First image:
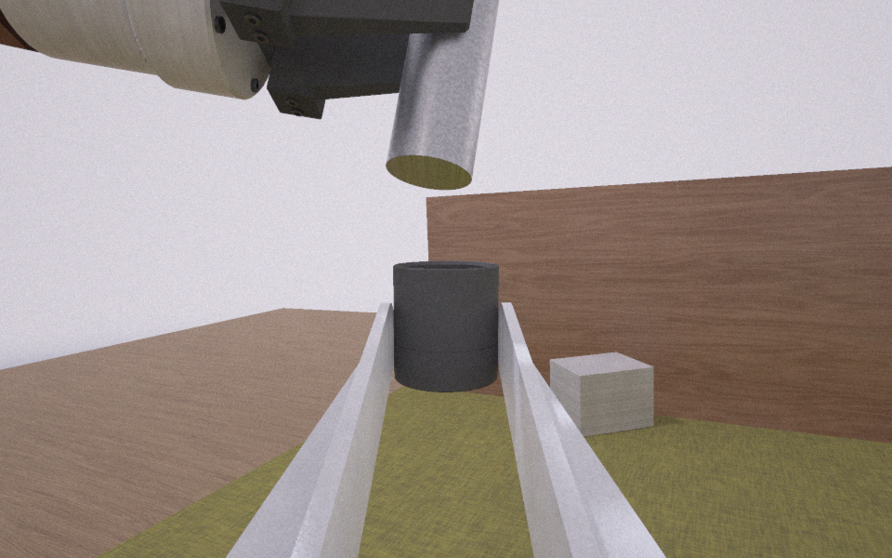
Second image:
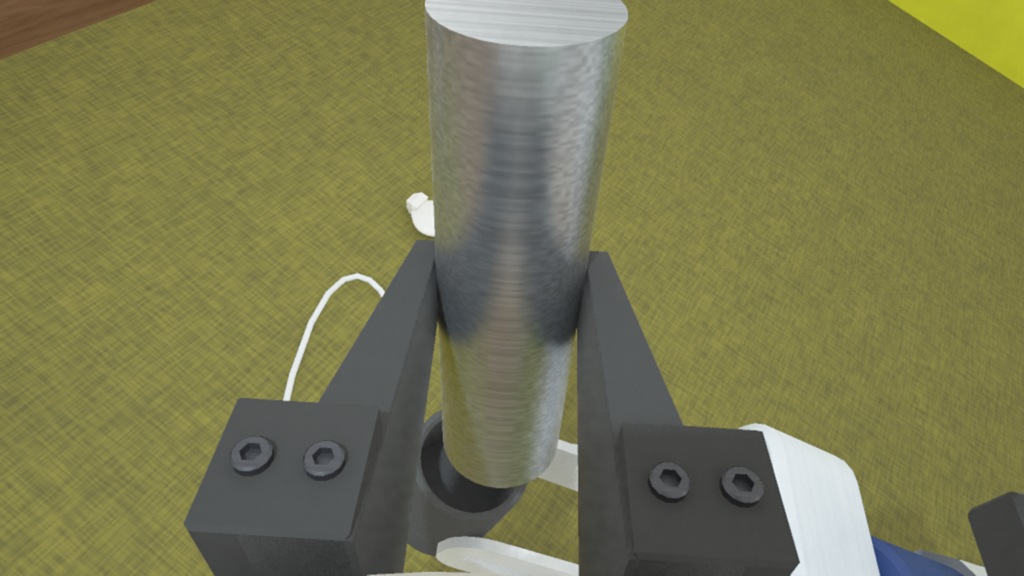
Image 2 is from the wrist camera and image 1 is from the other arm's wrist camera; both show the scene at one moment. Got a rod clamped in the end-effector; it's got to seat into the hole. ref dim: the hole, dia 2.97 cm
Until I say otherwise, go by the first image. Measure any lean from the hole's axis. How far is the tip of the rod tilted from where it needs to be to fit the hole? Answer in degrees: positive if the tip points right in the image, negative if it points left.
-9°
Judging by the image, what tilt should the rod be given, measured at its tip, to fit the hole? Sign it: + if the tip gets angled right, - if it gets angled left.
9°
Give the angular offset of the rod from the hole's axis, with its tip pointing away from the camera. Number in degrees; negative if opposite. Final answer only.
-16
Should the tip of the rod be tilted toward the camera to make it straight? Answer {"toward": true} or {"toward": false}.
{"toward": false}
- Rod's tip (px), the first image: (428, 173)
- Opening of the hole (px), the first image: (446, 264)
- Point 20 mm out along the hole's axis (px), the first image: (446, 203)
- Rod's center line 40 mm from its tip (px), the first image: (447, 63)
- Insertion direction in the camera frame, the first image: [0.00, 0.99, 0.11]
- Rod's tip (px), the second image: (500, 436)
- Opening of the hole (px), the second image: (472, 459)
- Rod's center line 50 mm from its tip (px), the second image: (509, 288)
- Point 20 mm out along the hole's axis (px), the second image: (492, 431)
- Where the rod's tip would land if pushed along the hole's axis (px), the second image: (469, 478)
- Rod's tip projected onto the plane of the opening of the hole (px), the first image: (429, 264)
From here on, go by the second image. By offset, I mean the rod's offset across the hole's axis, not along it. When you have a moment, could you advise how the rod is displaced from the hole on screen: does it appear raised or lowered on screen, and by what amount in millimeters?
Lowered, 6 mm
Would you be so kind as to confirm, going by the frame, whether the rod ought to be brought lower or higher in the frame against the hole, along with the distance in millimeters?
Higher, 6 mm
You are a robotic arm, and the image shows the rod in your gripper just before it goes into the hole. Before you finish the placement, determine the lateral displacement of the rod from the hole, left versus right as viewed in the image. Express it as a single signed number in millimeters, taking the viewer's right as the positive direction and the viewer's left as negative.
-1 mm
